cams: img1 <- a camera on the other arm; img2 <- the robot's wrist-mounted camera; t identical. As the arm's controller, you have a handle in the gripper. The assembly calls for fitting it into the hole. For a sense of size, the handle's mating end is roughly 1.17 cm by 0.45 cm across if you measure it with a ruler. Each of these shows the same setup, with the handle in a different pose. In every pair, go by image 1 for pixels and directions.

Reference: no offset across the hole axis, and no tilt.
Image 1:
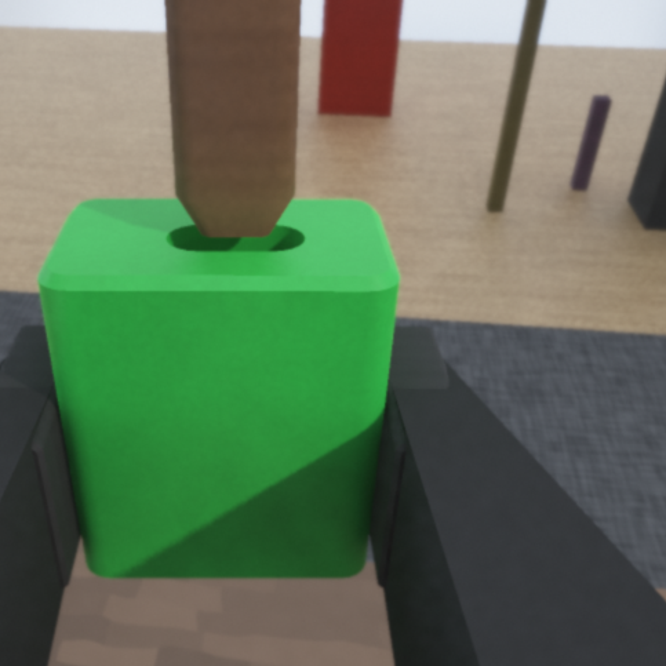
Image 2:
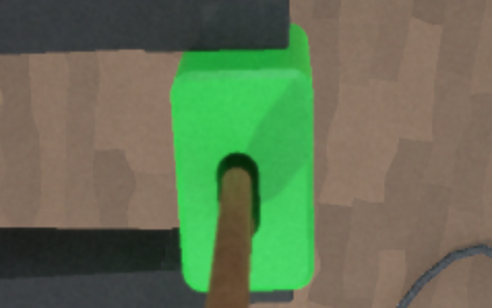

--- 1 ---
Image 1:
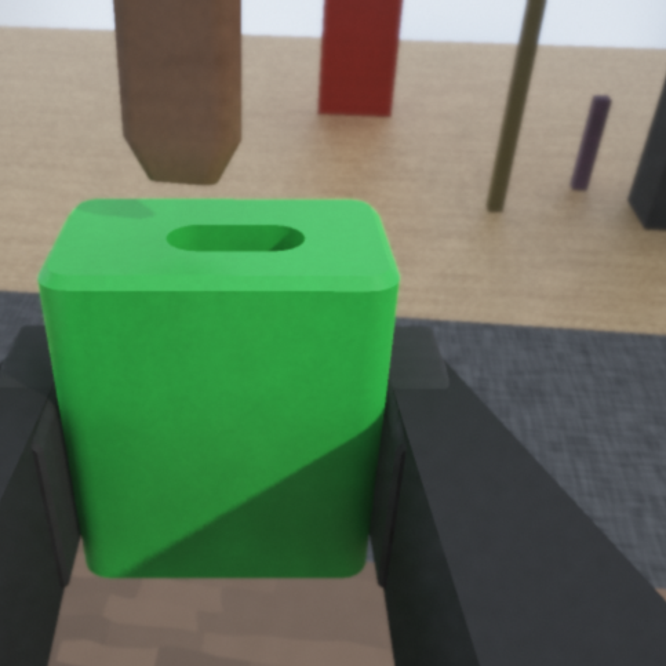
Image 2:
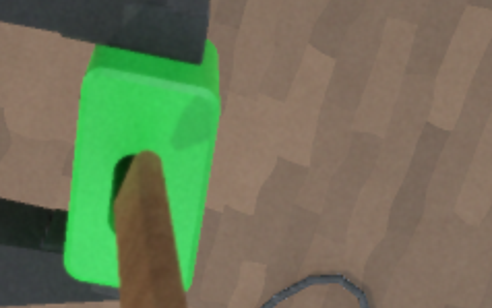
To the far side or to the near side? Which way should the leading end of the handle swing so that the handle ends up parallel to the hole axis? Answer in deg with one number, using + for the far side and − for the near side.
5

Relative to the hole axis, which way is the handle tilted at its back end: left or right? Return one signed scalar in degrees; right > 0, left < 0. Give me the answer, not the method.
0

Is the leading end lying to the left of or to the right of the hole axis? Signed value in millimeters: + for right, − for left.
-5.0

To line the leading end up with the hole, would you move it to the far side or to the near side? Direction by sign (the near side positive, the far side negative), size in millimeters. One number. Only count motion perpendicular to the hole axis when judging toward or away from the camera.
0.8
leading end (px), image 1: [183, 180]
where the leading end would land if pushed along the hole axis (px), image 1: [186, 235]
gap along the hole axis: 5.6 mm

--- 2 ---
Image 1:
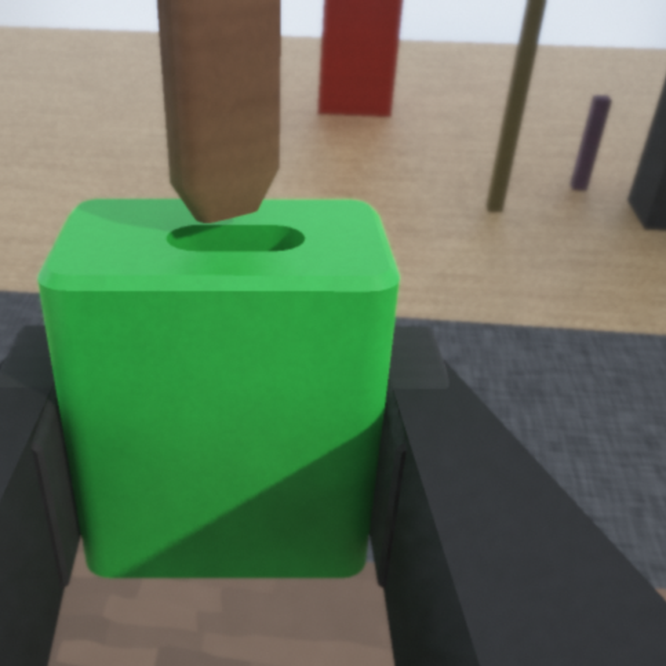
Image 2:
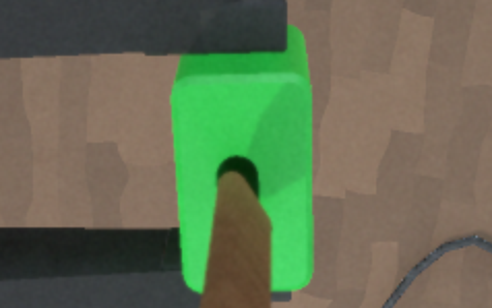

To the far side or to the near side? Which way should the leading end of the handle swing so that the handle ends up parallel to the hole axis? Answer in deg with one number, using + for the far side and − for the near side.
-1

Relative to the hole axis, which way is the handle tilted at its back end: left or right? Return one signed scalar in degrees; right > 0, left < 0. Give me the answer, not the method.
-1

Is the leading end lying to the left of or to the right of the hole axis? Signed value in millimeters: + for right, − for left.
-0.8

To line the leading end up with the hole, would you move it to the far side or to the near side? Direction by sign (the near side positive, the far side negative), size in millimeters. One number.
1.3
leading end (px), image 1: [227, 213]
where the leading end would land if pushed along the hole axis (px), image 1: [227, 232]
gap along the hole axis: 2.0 mm

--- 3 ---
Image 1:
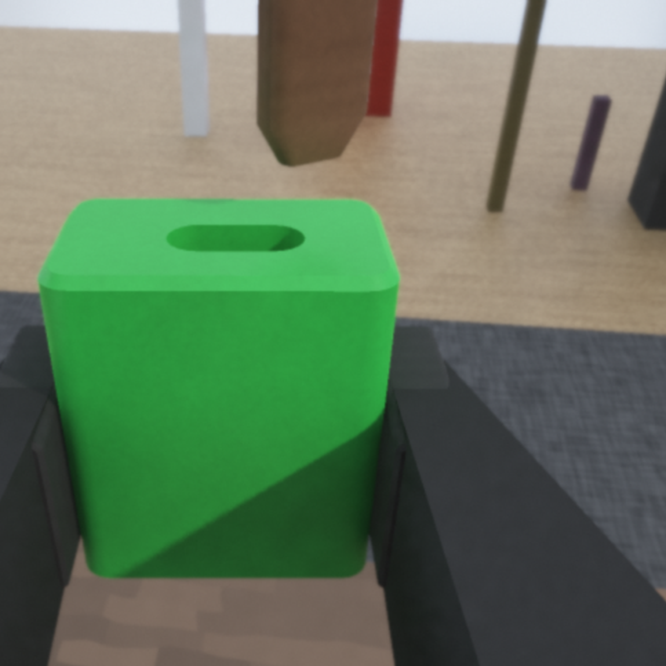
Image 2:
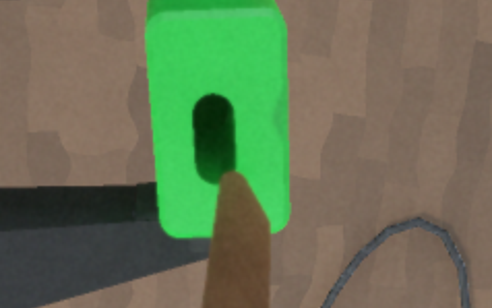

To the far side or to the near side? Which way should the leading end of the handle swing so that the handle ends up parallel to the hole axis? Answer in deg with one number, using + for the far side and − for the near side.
-5

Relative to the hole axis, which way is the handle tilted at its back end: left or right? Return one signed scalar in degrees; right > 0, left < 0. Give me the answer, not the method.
0

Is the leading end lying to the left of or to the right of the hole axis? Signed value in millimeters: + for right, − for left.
7.3

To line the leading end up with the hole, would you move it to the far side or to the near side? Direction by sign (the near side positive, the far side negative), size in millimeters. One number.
4.5
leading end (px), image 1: [310, 157]
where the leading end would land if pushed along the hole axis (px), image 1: [307, 221]
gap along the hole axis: 6.7 mm
